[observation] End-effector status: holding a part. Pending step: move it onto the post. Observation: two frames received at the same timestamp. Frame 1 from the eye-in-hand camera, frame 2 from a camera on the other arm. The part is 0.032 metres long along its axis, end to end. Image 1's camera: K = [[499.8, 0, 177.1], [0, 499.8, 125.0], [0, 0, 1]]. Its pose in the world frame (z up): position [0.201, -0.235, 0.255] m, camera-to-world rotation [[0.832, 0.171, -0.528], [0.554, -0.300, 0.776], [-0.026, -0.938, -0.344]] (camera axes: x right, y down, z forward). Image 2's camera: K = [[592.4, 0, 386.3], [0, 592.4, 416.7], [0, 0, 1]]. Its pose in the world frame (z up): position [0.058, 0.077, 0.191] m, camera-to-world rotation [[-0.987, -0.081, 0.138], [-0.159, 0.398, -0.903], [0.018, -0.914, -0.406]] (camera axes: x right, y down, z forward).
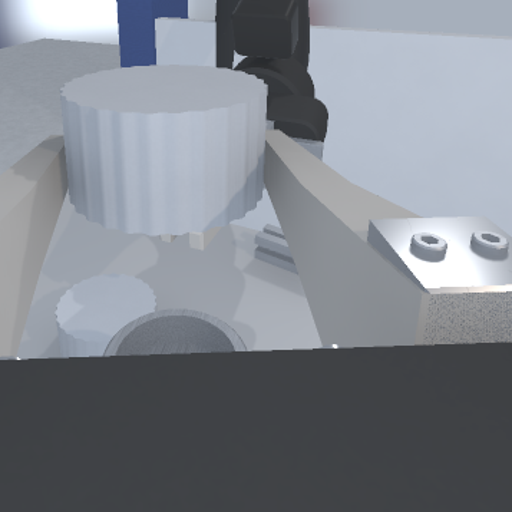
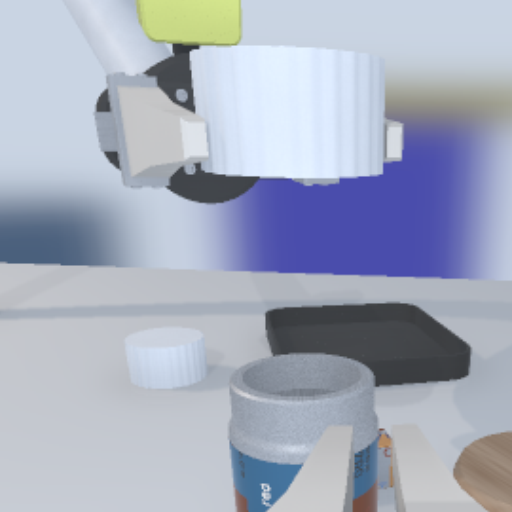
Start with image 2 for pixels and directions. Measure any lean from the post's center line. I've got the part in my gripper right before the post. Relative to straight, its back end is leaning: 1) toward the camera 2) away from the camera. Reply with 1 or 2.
1

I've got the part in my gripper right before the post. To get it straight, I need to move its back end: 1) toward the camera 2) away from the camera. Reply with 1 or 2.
2

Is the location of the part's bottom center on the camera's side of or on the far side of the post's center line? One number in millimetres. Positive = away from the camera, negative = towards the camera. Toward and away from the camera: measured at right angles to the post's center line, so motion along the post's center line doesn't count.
2.5

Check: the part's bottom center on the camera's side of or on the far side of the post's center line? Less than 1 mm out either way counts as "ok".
Far side

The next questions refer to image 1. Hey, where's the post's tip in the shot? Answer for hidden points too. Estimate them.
(175, 358)

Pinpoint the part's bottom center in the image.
(166, 186)

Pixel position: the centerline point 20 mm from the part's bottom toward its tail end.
(164, 123)

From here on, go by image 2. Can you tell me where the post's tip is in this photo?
(302, 374)

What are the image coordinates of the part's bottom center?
(294, 170)

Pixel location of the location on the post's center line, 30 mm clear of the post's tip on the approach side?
(299, 293)

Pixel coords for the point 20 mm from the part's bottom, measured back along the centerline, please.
(291, 101)

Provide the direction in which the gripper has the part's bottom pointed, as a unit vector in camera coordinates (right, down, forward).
[-0.02, 0.90, 0.44]

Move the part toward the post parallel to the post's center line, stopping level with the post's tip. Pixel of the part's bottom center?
(302, 372)

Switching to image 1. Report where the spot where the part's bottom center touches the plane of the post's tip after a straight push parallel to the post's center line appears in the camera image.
(173, 363)
